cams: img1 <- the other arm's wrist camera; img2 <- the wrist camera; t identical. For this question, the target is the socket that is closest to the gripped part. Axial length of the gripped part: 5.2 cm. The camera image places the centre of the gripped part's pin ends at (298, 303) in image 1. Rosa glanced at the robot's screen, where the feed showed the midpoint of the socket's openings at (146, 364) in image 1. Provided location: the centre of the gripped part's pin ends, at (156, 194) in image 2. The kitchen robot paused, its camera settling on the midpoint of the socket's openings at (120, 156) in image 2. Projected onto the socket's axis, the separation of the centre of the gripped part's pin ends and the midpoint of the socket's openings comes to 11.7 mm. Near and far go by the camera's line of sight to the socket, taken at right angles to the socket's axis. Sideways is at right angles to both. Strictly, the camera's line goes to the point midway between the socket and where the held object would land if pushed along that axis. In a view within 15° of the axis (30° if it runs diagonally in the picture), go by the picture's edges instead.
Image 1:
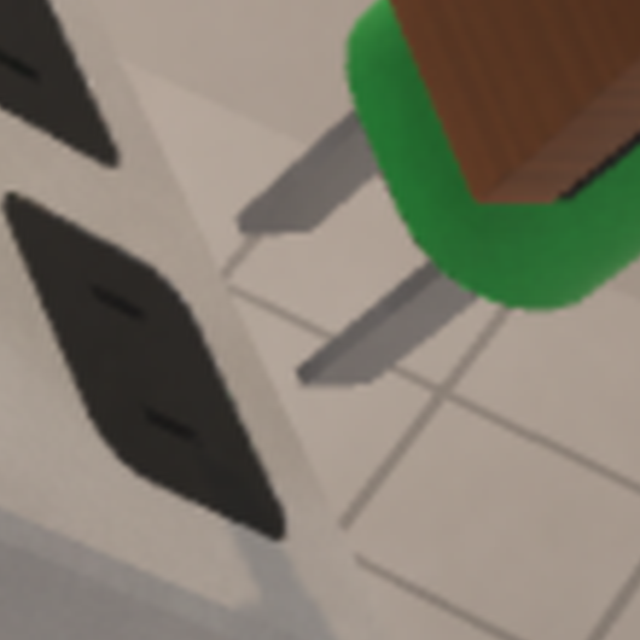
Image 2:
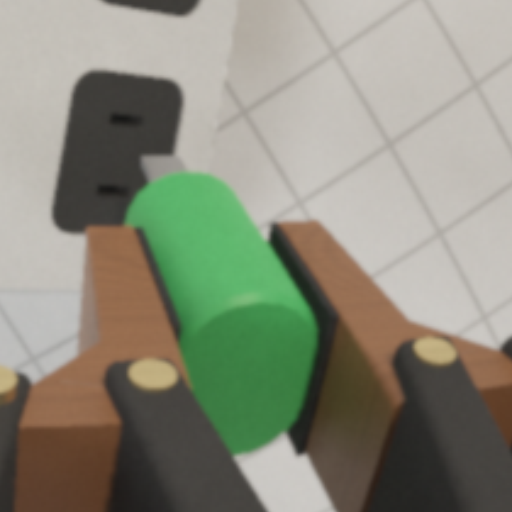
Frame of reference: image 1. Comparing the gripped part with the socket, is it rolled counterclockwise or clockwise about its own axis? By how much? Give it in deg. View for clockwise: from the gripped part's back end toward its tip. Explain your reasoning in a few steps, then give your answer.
Across its tip, its midline runs from (265, 219) to (332, 389)
Matched to the socket, that would run from (280, 220) to (317, 388)
So it's rolled about 11° counterclockwise
Answer: 11 degrees counterclockwise
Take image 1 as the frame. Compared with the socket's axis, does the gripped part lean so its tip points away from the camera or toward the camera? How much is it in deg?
22 degrees away
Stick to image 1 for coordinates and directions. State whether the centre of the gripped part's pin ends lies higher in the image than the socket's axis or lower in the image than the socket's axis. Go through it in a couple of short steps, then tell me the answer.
Tip at (298, 303), socket at (146, 364)
Gap along the axis ≈ 11.7 mm
Pushed straight in, it lands at (171, 406)
Its miss has a component of 47.7 px down in the image
Scale that way ≈ 13.32 px/mm
Offset = 47.7 / 13.32 = 3.6 mm
Answer: Lower
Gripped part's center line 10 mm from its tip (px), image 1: (393, 223)
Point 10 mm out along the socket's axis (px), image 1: (252, 277)
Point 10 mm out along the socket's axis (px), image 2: (150, 169)
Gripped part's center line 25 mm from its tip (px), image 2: (191, 270)
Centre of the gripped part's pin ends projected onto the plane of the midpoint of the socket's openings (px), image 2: (121, 177)
